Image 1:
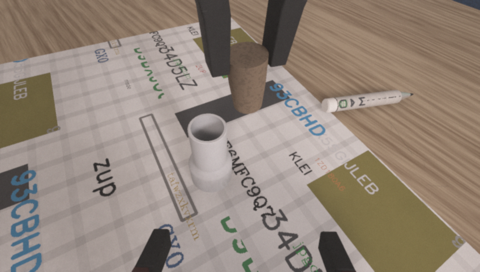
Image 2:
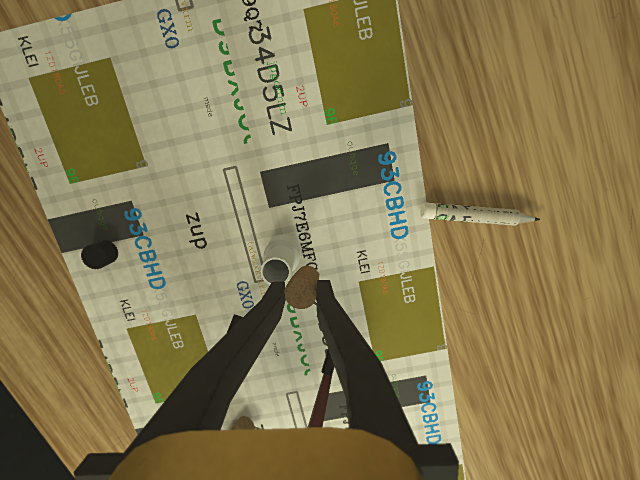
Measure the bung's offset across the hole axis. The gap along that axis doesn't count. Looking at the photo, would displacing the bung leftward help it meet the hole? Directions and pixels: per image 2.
Yes
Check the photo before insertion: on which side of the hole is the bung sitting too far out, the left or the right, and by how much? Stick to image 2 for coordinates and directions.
The right, 22.5 mm
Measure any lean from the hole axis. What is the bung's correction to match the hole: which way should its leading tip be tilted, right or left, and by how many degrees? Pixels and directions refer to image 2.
Left, 6 degrees
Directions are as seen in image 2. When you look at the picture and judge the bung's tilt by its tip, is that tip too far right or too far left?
The tip is too far right.
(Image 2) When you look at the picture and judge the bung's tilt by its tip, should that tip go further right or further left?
The tip should go further left.
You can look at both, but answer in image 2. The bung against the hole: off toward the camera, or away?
toward the camera
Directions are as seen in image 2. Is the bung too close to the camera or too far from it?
Too close
